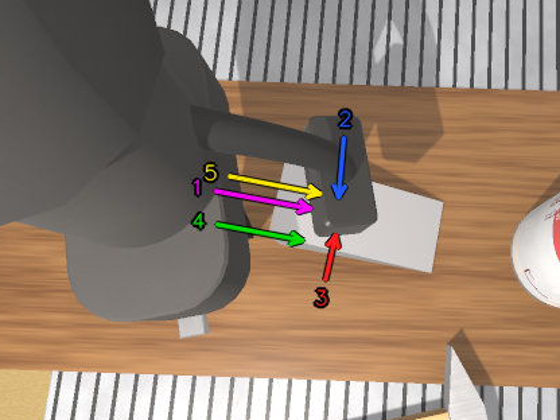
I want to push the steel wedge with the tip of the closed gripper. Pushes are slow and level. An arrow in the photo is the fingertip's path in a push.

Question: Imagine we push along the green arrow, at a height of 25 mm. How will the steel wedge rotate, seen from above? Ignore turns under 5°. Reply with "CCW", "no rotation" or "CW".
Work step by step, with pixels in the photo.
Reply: The push goes from (217, 224) to (302, 240).
In the photo, it goes mostly right.
The center of mass is at (339, 215).
The push's line passes below the center of mass.
Pushing right, below the center of mass, turns it counterclockwise.
Answer: CCW
